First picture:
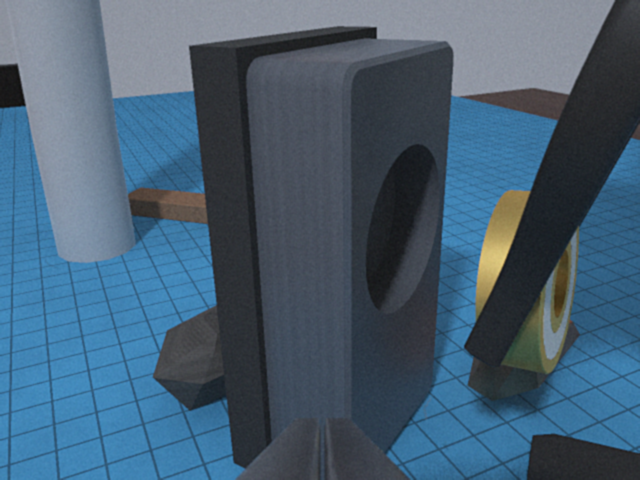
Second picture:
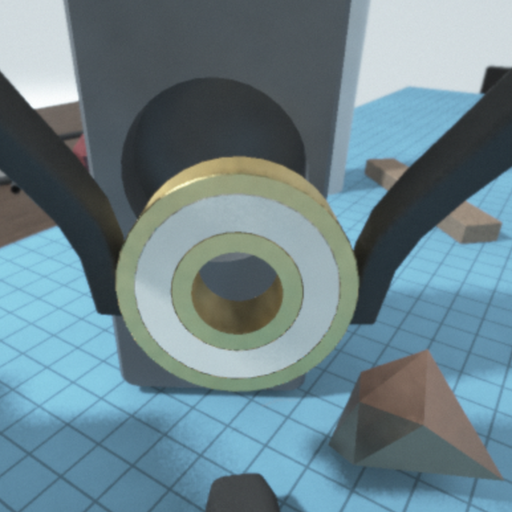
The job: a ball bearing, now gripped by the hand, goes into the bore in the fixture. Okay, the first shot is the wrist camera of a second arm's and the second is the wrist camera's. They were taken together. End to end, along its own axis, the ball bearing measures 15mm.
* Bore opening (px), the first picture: (406, 230)
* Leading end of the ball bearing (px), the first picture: (503, 276)
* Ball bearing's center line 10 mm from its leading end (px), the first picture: (541, 281)
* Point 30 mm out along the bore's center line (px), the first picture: (516, 252)
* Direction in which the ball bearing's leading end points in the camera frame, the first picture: [-0.84, -0.11, 0.53]
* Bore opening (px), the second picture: (214, 179)
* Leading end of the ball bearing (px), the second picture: (238, 265)
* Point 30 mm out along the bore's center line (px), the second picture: (204, 227)
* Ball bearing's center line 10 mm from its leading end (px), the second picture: (237, 284)
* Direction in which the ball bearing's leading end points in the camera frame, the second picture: [0.01, -0.46, 0.89]
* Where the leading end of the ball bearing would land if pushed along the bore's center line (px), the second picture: (240, 219)
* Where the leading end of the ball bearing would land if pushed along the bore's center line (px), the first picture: (415, 256)
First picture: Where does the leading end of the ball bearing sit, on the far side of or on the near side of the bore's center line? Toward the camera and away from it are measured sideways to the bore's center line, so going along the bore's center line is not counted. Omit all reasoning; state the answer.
Far side
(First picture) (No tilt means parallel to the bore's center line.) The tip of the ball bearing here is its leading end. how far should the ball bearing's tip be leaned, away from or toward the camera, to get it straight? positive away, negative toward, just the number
-2°
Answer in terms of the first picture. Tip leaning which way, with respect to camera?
Away from the camera.
